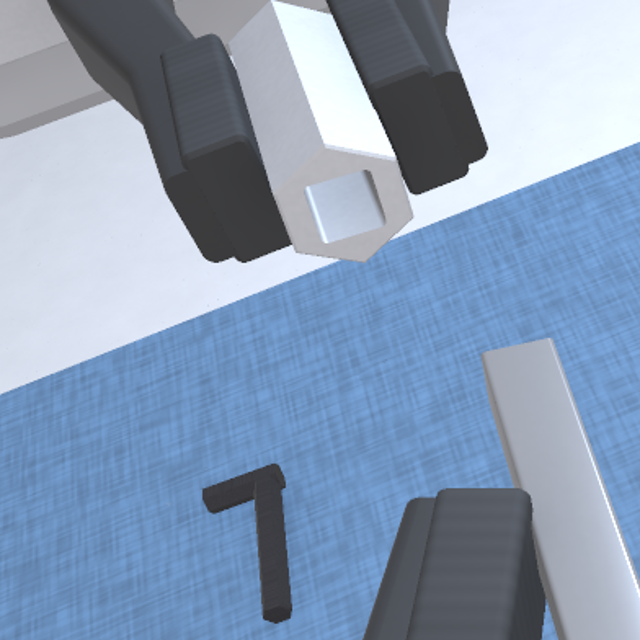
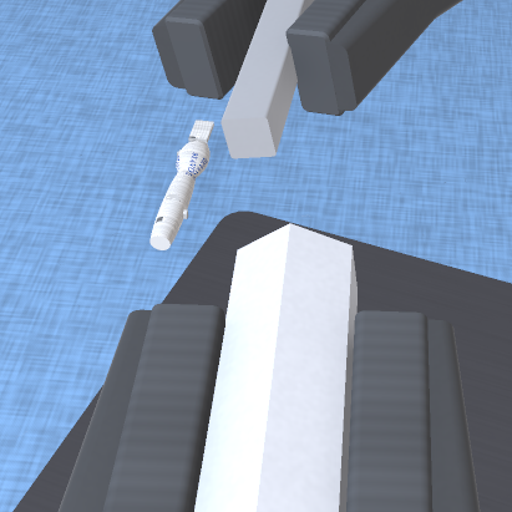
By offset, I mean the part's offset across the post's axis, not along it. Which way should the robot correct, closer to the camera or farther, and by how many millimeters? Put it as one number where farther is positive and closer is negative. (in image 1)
+2.0 mm
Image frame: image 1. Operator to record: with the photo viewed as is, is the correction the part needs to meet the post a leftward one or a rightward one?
Rightward
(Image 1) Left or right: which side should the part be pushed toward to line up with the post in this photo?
right
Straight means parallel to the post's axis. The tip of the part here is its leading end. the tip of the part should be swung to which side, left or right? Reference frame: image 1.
left
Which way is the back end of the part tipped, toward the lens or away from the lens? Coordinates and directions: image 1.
Away from the lens
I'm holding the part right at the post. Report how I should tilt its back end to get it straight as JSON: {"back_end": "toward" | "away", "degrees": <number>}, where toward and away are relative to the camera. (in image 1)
{"back_end": "toward", "degrees": 3}
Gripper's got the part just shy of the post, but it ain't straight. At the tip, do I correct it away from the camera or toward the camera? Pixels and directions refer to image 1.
Away
